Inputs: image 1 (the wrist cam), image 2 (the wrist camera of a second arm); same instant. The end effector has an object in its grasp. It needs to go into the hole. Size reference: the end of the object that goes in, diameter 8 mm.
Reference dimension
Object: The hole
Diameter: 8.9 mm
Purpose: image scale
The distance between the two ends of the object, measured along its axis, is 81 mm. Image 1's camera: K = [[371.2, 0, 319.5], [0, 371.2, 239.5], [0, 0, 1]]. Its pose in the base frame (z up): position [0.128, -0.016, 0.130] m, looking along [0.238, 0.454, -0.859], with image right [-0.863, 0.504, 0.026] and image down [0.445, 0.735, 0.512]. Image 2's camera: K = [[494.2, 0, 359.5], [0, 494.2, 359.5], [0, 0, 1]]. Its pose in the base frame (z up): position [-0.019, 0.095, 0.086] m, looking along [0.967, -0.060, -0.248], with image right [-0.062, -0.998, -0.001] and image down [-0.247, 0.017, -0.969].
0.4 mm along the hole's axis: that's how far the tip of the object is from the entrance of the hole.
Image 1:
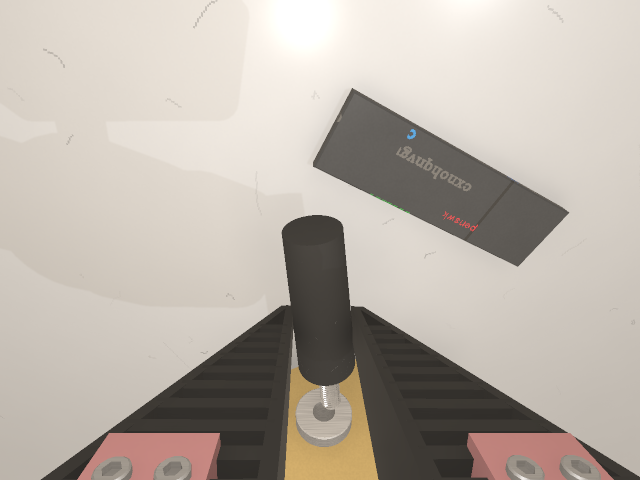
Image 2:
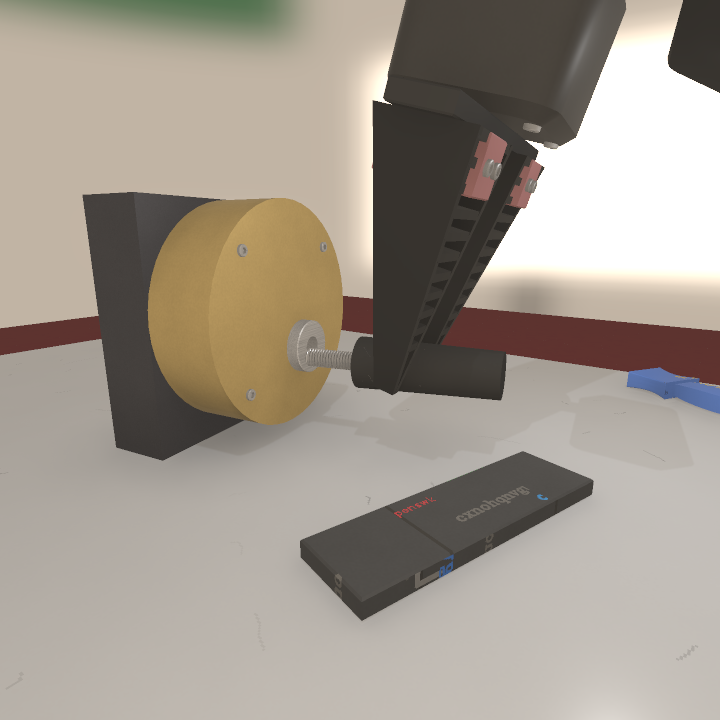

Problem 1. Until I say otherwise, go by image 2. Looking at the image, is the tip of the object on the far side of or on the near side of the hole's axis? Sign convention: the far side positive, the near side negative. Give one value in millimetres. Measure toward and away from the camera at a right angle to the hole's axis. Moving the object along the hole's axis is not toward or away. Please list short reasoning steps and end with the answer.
Image 2: tip at (309, 357), hole at (312, 346)
Image 1: tip at (331, 401), hole at (323, 411)
Let g be the gap along the axis, d the offset away from image 2's camera, and s the offset downward in image 2
s ≈ 4.7 mm
In image 2 it looks -0.6 mm out along the axis: 0.85 g + 0.53 d - 0.01 s = -0.6
In image 1 it looks 2.8 mm across the axis (right is positive): -0.98 d + 0.22 s = 2.8
Solving: g = 0.5 mm, d = -1.8 mm
=> -1.8
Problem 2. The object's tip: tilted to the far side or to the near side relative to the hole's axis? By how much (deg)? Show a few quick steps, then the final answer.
If it were straight, the object would be seen about 58° from end-on
It's seen about 63° from end-on
Its rear end leans 63 - 58 = 5° to the far side, so its tip points to the near side
=> 5° to the near side
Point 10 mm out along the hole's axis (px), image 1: (324, 395)
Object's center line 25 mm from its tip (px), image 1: (326, 359)
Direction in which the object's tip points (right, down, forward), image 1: [0.08, 0.85, 0.51]
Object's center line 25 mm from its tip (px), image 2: (363, 362)
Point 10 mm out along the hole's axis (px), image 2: (332, 348)
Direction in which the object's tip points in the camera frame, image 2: [-0.93, -0.09, 0.36]
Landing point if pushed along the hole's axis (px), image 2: (308, 356)
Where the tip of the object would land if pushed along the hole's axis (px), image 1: (330, 402)
